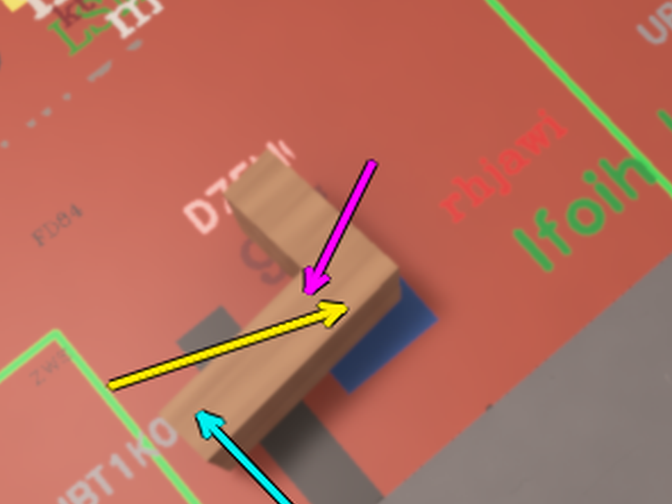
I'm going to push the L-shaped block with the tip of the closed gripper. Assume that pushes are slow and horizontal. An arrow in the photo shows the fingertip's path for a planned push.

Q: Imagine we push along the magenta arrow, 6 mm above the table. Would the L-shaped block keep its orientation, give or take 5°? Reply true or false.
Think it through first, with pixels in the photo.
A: The push goes from (372, 163) to (309, 290).
In the photo, it goes mostly down.
The center of mass is at (289, 313). Projected to the push's height, it's at (293, 322).
The push's line passes through the center of mass.
Pushing down, through the center of mass, slides it with almost no turn.
Answer: true
